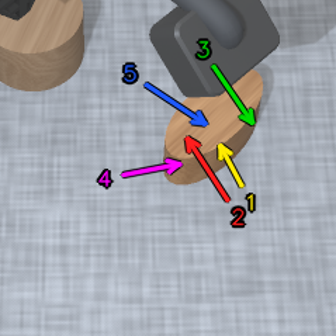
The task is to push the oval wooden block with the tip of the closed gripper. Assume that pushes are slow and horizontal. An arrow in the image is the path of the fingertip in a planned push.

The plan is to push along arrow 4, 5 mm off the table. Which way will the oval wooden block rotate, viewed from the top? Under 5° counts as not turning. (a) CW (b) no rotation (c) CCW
c
